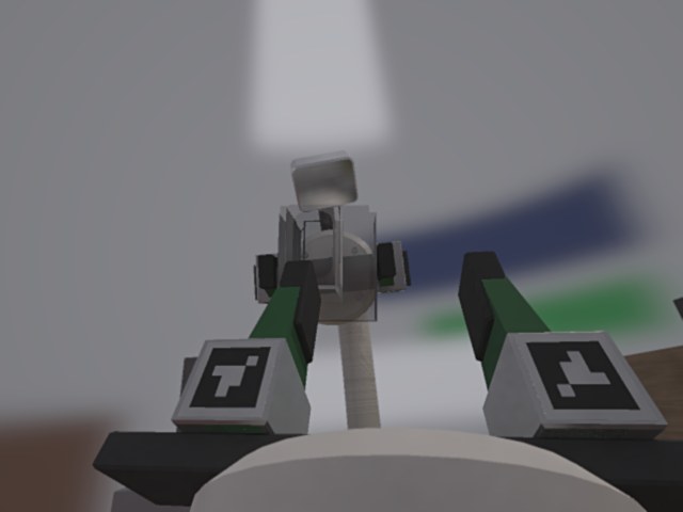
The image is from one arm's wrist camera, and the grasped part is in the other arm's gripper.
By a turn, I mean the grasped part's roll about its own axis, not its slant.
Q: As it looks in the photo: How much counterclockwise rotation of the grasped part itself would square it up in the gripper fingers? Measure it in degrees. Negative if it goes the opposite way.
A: +6
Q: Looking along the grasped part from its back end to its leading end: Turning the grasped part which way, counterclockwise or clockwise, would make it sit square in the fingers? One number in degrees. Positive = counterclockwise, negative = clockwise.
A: -6
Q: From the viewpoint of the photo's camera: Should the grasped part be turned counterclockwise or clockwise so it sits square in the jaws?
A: counterclockwise
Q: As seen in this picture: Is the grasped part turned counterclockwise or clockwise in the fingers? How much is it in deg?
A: clockwise, 6°
